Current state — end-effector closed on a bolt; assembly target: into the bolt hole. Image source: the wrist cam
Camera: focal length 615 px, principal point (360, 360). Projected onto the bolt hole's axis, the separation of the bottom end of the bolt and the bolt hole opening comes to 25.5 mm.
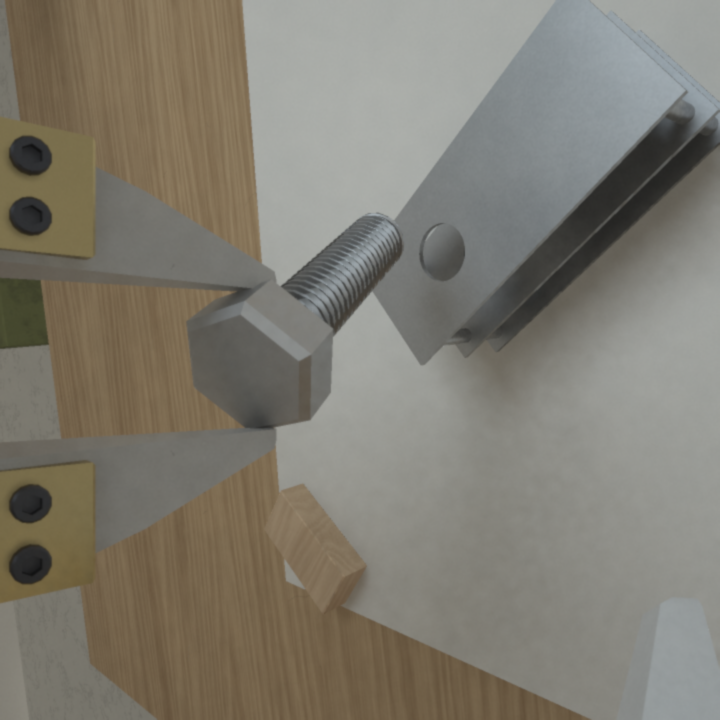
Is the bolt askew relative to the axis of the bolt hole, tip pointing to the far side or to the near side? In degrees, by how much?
far side, 24°
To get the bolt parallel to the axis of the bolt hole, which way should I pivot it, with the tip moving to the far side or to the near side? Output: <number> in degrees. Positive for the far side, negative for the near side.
-24
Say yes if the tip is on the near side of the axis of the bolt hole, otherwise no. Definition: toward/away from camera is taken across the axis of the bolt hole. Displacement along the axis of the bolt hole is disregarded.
no
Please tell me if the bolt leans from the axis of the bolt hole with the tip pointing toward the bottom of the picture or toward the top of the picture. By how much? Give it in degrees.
up, 21°
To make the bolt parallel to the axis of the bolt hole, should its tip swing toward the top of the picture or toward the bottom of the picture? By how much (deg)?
down, 21°
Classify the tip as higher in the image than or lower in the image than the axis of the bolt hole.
higher
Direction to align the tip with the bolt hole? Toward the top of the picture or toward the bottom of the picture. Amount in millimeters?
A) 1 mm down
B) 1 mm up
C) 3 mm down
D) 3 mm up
C
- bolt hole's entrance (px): (441, 252)
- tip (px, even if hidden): (377, 240)
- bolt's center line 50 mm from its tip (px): (297, 322)
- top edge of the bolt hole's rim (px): (443, 223)
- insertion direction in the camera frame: [0.71, -0.11, 0.69]
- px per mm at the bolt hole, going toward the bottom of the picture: 3.4
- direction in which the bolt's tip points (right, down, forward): [0.36, -0.49, 0.79]
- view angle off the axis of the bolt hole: 38°
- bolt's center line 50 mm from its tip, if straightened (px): (217, 233)
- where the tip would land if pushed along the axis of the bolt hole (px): (436, 242)
